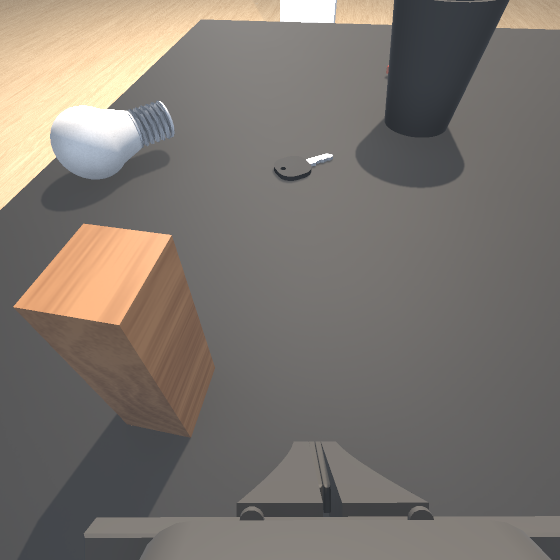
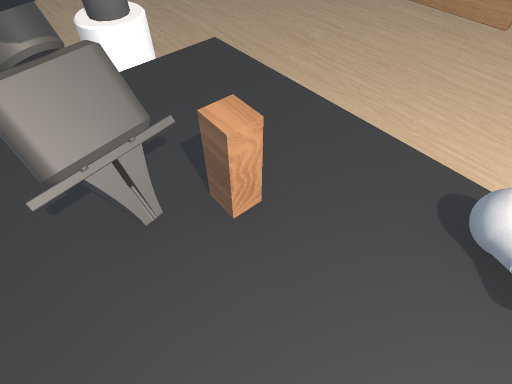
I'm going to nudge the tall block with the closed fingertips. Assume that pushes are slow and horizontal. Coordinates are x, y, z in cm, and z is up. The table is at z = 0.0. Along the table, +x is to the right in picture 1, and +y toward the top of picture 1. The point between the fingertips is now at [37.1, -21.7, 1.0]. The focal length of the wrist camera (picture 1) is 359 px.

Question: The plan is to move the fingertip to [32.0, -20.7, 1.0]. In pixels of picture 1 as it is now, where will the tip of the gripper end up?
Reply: [171, 425]

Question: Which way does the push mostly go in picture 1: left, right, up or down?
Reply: left

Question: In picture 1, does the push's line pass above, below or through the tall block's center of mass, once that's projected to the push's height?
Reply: Below it

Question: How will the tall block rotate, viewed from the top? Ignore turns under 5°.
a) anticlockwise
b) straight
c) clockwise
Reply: c
